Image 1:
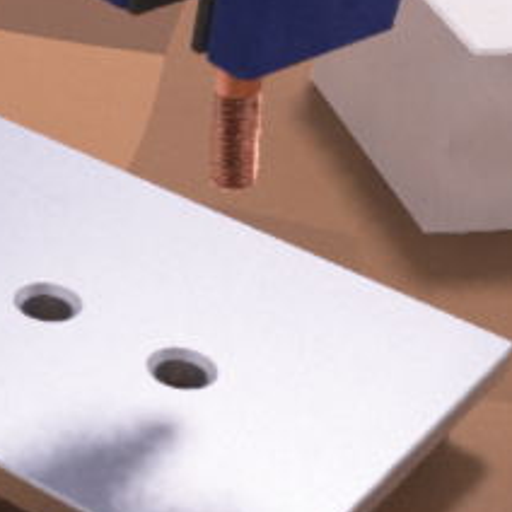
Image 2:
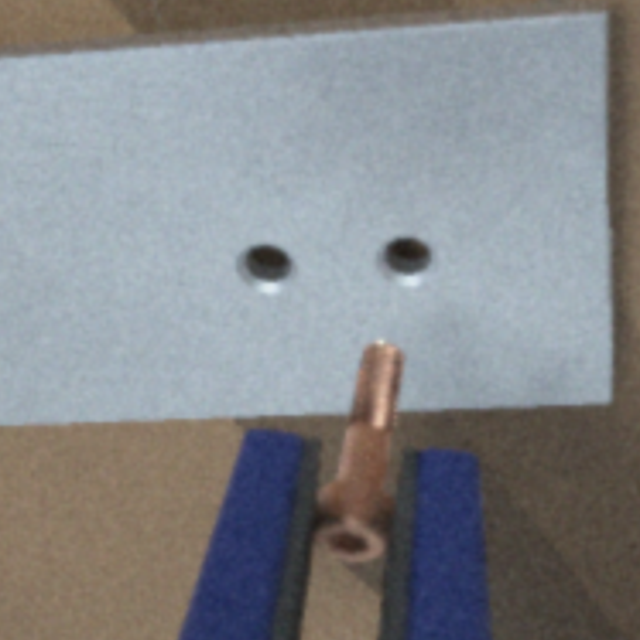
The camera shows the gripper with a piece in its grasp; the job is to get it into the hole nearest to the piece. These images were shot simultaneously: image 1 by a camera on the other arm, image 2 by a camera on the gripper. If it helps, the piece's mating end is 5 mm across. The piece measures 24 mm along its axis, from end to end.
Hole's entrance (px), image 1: [182, 368]
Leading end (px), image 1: [232, 180]
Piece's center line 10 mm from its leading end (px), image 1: [237, 98]
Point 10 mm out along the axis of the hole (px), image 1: [196, 294]
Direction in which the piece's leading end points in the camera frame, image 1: [0.06, 0.76, 0.65]
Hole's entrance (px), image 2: [407, 261]
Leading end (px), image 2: [384, 355]
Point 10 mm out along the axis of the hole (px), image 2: [400, 310]
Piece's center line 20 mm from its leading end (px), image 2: [355, 506]
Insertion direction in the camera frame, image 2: [0.06, -0.62, 0.78]
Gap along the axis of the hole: 22.7 mm
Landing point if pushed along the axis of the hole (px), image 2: [400, 237]
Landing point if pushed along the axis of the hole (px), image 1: [198, 352]

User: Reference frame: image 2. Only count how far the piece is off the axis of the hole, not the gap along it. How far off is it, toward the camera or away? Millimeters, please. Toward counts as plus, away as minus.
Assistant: +3.8 mm

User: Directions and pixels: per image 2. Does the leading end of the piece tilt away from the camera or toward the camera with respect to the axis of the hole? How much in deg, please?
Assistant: Toward, 8 degrees

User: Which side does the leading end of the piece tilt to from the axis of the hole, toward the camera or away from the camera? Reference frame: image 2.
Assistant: Toward

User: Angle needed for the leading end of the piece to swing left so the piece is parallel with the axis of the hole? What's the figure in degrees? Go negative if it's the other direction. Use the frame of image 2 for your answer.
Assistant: 2

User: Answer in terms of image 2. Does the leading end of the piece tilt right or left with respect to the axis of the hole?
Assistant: Right

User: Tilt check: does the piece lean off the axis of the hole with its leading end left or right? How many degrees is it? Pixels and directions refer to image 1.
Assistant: Right, 6 degrees

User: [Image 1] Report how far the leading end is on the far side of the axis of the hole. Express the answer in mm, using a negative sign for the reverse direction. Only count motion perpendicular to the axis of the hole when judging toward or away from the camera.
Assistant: 3.7

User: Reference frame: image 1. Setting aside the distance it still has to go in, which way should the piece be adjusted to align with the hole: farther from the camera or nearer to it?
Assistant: Nearer
